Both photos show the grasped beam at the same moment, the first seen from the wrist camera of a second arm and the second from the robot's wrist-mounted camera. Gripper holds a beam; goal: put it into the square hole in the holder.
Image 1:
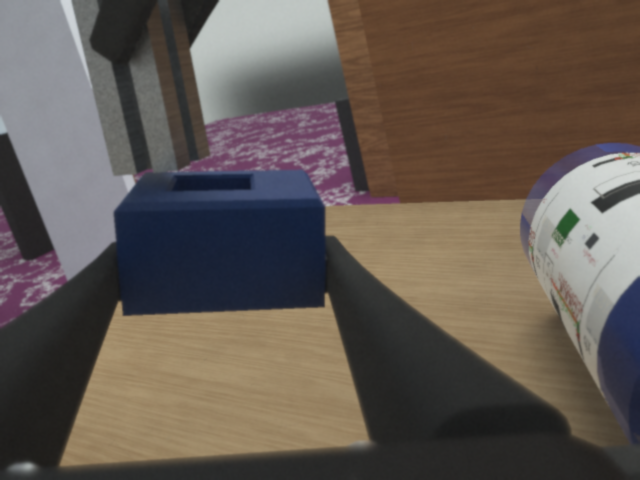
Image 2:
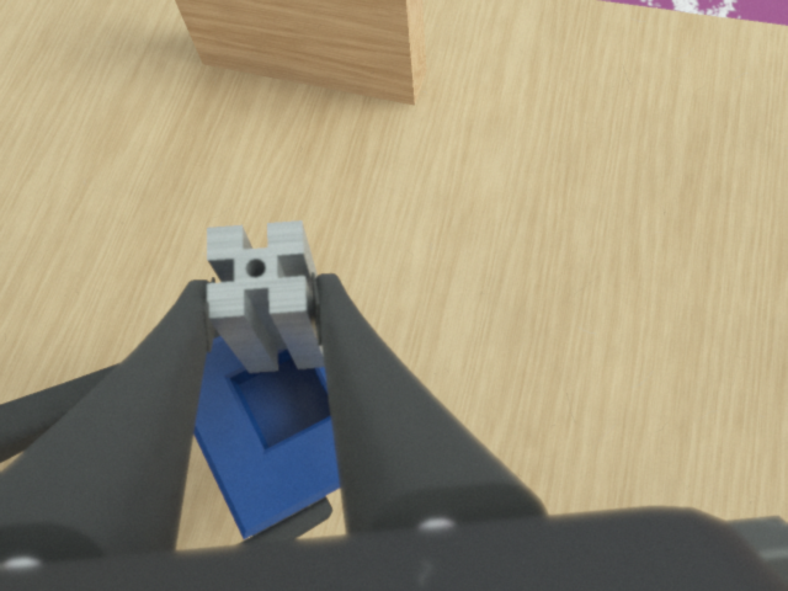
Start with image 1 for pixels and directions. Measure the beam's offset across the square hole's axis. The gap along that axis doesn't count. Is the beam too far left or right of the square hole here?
left

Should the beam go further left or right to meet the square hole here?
right

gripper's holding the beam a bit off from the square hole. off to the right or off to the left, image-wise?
to the left

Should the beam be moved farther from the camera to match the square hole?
No

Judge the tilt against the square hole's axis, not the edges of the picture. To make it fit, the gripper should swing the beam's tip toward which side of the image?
Left

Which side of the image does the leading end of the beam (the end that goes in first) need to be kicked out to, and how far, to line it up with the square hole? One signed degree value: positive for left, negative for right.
8°

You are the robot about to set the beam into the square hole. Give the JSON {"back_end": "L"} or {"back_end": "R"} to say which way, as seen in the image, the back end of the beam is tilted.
{"back_end": "L"}
